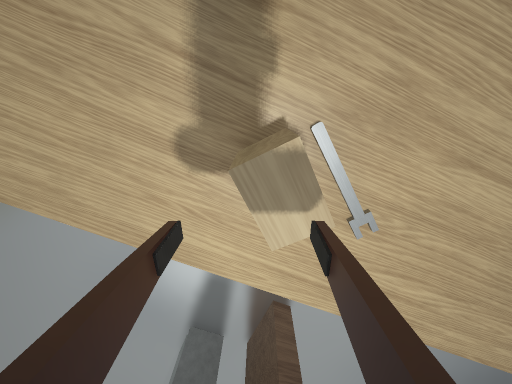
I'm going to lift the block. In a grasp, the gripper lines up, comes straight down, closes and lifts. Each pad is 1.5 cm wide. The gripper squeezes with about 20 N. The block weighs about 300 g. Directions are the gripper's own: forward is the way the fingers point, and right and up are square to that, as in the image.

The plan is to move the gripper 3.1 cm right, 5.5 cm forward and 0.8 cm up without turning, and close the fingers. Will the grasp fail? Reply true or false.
false

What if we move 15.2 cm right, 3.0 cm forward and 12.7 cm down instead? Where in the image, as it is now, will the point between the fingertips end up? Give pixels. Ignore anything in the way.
(394, 318)

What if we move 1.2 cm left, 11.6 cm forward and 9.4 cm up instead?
(238, 97)

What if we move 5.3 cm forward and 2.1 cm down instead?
(249, 219)

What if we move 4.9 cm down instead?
(247, 282)
